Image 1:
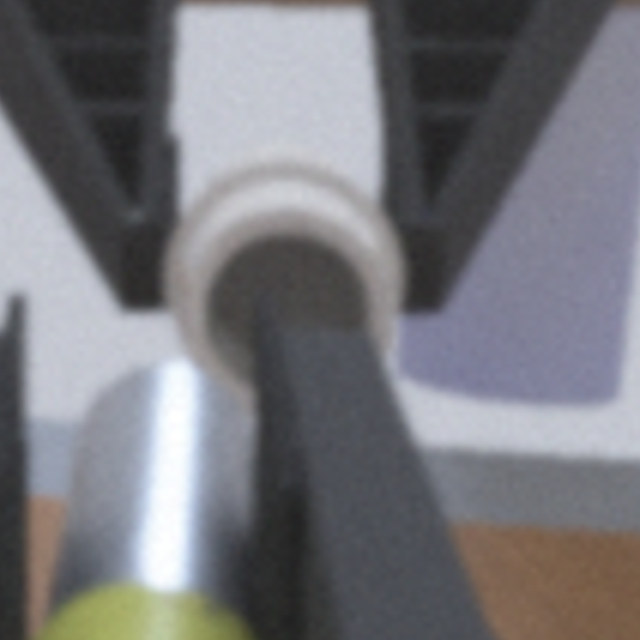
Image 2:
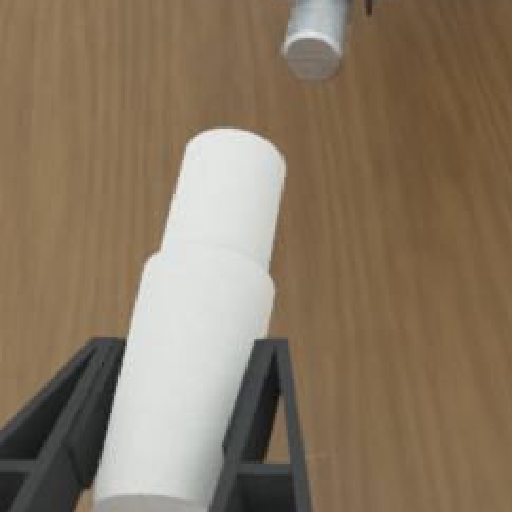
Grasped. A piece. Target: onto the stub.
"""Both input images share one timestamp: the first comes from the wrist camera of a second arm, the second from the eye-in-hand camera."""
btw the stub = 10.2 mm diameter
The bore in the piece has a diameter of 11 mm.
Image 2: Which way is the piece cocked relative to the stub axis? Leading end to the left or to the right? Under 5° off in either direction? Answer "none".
none

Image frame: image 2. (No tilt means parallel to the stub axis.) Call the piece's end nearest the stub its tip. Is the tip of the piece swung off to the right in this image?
No.

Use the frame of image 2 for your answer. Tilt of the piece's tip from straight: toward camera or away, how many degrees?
Toward, 6°
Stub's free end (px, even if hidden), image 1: [165, 447]
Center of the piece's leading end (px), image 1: [287, 314]
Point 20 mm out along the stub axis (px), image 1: [172, 361]
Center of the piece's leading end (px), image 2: [236, 161]
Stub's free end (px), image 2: [312, 59]
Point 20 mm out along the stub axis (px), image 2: [295, 135]
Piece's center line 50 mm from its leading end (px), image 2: [168, 473]
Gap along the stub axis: 27.8 mm
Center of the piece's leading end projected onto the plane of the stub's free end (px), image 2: [266, 52]
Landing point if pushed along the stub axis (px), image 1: [294, 426]

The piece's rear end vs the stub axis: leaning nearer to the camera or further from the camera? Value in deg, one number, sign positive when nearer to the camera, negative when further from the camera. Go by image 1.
-7

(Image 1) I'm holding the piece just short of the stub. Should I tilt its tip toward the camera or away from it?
Away from the camera.

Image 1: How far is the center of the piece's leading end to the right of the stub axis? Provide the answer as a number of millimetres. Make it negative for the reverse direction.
7.4

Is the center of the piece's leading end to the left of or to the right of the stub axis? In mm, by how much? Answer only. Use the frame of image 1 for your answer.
Right, 7.4 mm
